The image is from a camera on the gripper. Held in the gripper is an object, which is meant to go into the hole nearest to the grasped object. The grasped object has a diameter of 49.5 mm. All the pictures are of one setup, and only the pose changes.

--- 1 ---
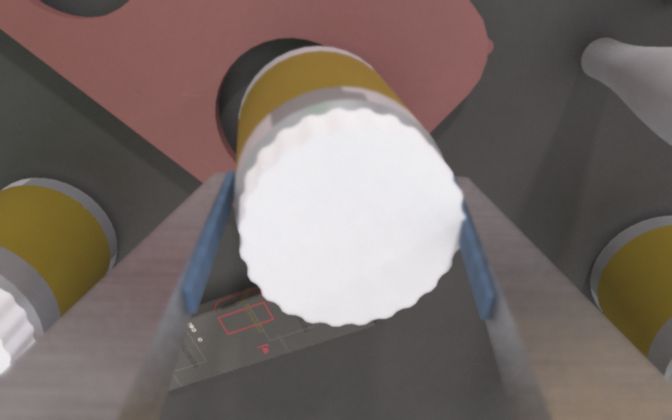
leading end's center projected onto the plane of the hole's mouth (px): (317, 120)
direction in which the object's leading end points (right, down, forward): [-0.14, -0.47, 0.87]

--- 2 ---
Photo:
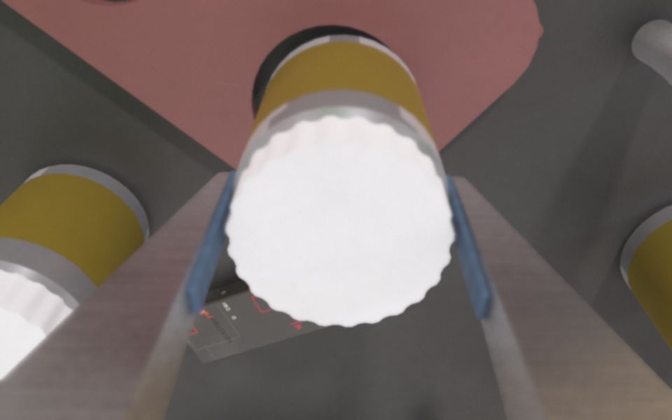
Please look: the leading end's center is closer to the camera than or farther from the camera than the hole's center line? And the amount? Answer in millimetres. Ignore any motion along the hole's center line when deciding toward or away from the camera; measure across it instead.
1.4 mm farther
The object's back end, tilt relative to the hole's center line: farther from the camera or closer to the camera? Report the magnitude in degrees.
0°
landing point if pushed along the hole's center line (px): (342, 111)
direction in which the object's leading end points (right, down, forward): [0.02, -0.54, 0.84]

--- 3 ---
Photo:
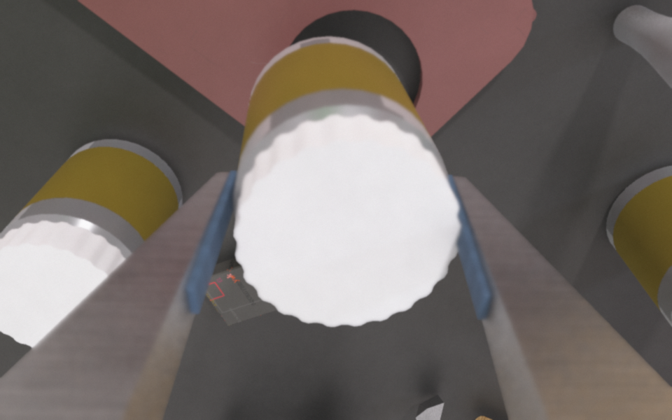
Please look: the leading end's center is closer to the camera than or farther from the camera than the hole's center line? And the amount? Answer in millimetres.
0.4 mm farther
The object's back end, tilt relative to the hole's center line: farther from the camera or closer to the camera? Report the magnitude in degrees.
1° closer
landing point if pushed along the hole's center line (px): (328, 85)
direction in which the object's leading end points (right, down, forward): [-0.08, -0.53, 0.85]

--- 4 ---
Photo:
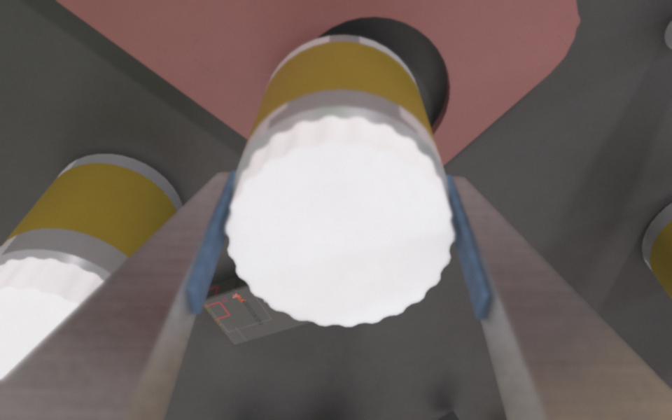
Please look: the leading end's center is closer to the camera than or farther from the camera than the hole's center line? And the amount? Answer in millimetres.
2.0 mm farther
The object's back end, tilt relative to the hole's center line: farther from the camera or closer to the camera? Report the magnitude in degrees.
3° closer
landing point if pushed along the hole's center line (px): (342, 105)
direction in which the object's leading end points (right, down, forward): [0.02, -0.54, 0.84]

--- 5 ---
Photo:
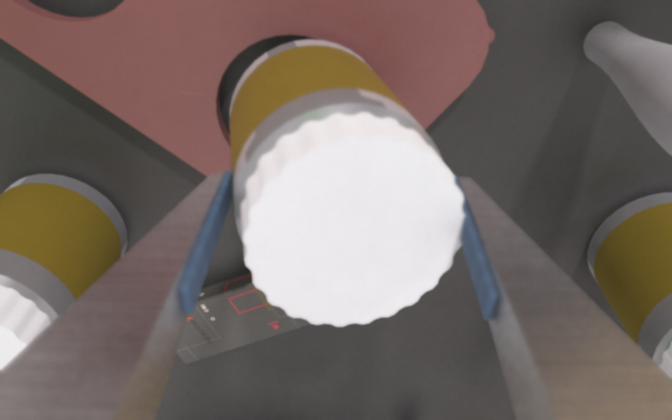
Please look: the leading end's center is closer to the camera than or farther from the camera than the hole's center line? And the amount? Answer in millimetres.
2.2 mm closer
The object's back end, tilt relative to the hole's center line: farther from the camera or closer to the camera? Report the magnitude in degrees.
4° closer
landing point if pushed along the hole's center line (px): (309, 110)
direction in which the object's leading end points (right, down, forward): [-0.19, -0.51, 0.84]

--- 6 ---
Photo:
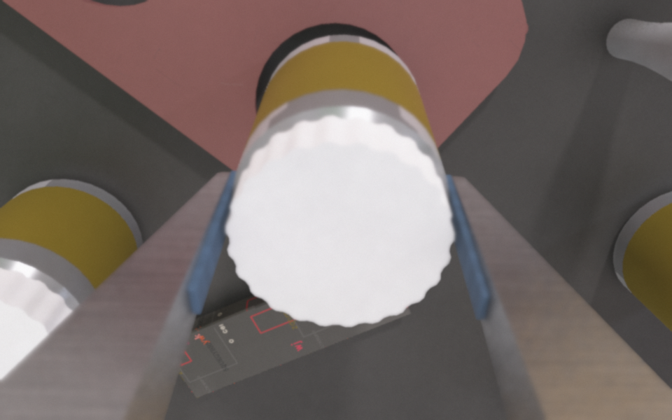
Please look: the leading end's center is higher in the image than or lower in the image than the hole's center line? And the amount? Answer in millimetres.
1.0 mm lower
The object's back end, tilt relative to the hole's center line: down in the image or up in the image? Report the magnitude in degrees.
8° down
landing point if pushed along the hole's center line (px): (340, 108)
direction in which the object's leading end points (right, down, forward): [0.02, -0.54, 0.84]

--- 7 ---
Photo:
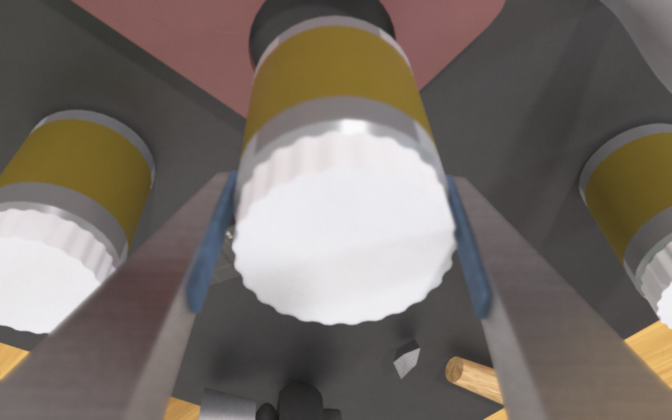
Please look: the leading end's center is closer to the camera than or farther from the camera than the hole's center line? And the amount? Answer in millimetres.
1.4 mm farther
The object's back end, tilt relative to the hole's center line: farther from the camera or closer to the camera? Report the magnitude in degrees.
0°
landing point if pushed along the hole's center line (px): (330, 55)
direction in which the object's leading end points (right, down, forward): [-0.04, -0.65, 0.76]

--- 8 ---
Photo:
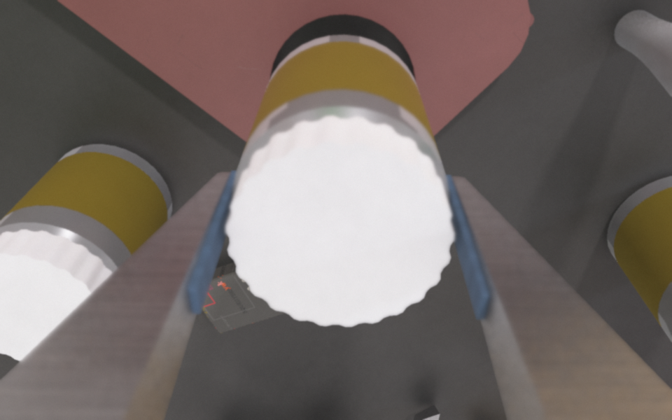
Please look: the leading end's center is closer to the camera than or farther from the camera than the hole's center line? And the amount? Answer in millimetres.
0.0 mm
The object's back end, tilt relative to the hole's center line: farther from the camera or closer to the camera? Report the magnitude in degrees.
0°
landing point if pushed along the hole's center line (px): (342, 89)
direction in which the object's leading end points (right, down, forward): [0.02, -0.54, 0.84]
